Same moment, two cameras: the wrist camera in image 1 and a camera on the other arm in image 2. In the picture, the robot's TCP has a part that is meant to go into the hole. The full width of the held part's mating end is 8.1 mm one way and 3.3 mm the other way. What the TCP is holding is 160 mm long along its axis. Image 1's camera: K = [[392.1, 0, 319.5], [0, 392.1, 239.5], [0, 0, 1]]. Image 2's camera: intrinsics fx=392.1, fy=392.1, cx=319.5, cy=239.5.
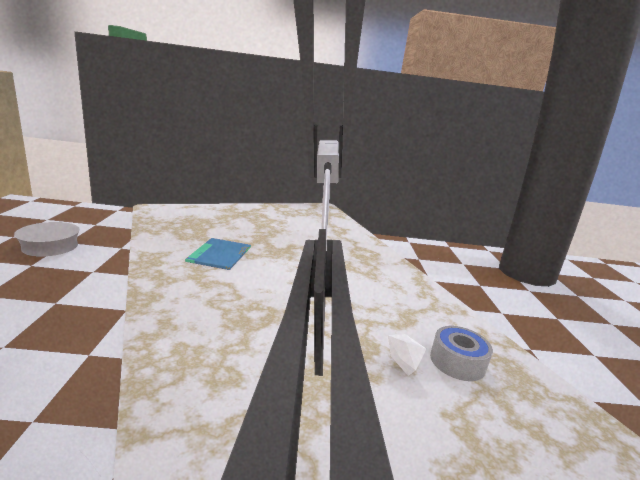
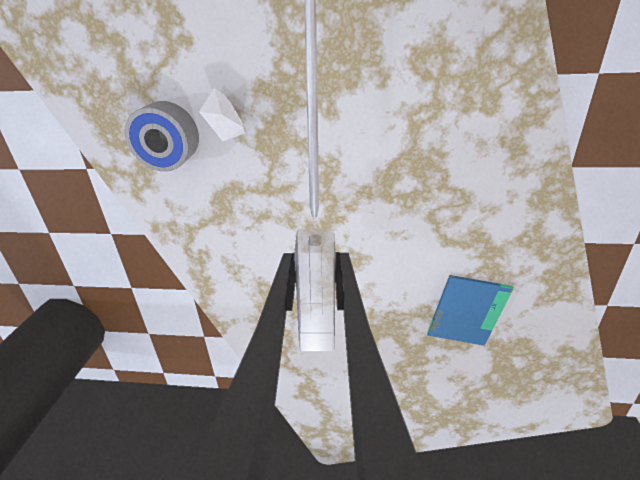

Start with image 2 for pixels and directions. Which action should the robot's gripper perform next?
It's lined up and straight, so guide it straight in.
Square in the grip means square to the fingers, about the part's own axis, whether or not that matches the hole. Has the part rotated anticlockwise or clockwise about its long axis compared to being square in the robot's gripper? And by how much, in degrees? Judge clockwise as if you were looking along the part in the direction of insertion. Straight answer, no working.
0°
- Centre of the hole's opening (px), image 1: [327, 169]
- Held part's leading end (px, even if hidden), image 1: [327, 173]
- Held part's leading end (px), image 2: [314, 214]
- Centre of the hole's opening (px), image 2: [315, 240]
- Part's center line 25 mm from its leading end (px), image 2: [313, 145]
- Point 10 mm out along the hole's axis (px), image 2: [314, 215]
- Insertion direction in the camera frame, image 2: [0.01, 0.89, 0.46]
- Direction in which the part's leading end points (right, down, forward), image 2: [0.01, 0.89, 0.46]
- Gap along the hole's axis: 10 mm
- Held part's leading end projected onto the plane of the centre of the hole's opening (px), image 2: [315, 240]
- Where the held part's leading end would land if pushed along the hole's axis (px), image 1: [327, 169]
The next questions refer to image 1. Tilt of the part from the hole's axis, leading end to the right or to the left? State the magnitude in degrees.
0°
